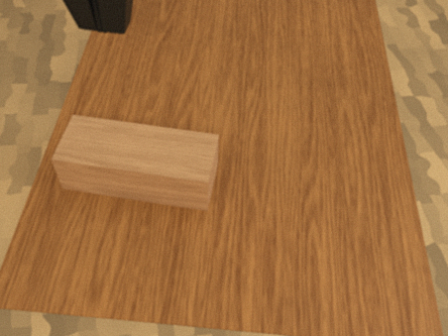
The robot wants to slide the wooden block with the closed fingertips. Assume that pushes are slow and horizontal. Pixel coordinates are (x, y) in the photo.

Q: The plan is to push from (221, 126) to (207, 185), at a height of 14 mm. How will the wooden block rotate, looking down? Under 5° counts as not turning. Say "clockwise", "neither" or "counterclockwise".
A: clockwise

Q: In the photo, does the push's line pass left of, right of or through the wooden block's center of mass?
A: Right of it

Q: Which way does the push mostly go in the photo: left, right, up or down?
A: down
